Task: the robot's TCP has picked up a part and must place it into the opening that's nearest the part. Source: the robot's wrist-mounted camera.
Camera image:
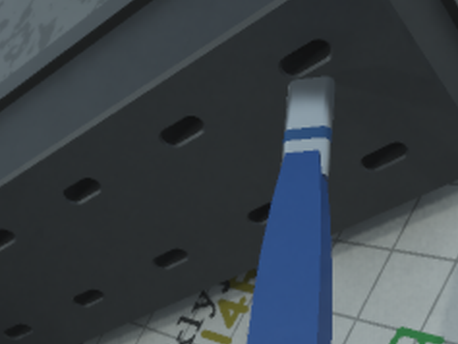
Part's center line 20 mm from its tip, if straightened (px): (309, 190)
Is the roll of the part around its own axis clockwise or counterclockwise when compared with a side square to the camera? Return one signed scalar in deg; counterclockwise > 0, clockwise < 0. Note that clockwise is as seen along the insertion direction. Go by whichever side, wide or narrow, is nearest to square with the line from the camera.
+17
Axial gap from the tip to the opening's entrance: 3 mm
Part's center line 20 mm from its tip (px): (301, 209)
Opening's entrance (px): (305, 59)
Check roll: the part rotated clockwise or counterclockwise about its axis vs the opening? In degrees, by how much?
21° clockwise
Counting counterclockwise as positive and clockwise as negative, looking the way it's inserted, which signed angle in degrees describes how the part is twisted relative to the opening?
-21°
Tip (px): (311, 83)
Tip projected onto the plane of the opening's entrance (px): (312, 67)
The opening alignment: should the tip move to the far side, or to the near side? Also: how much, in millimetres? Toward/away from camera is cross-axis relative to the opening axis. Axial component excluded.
1 mm to the near side
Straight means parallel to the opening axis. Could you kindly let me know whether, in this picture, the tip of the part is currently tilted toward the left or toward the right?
The tip is tilted toward the right.
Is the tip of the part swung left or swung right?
It's swung right.
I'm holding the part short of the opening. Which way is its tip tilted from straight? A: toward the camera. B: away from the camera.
A
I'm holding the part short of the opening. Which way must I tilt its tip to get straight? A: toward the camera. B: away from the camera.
B
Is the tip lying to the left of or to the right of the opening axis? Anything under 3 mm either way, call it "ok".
ok
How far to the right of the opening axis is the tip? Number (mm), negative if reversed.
+1
